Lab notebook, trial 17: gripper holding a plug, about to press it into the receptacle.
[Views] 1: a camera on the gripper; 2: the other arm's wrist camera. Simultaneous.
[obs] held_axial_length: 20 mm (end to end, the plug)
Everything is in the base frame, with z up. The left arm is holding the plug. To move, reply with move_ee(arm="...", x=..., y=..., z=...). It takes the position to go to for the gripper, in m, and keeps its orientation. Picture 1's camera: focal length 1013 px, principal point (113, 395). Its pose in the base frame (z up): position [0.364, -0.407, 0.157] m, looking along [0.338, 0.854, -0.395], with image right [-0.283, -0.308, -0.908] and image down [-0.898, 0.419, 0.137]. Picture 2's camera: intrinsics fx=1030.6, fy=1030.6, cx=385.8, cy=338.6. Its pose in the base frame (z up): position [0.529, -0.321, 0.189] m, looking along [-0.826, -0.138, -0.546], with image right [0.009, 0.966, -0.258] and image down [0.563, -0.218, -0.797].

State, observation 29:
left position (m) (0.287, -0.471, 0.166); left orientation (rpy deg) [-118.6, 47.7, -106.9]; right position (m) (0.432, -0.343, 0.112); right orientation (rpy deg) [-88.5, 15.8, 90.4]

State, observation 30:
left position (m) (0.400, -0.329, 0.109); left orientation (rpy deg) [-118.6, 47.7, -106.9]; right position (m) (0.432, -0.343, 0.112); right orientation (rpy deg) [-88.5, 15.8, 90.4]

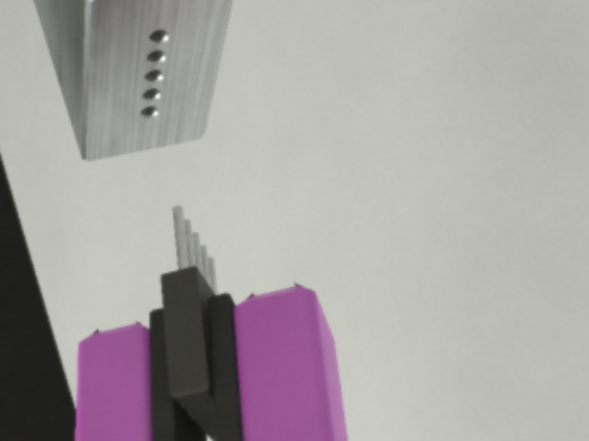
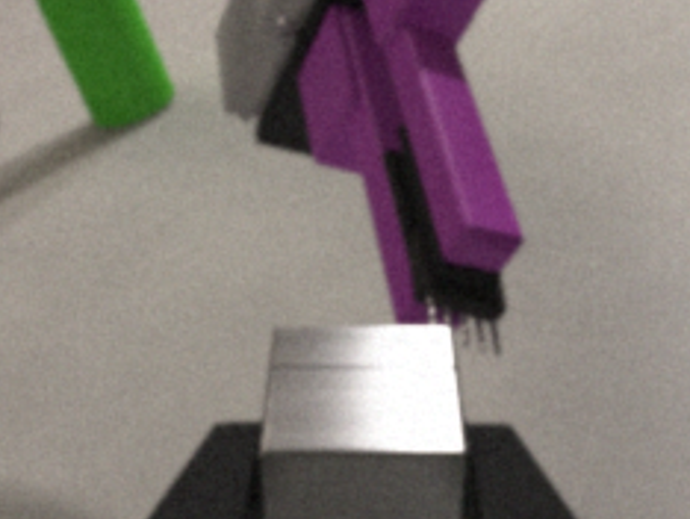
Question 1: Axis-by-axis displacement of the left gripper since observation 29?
(0.113, 0.142, -0.057)
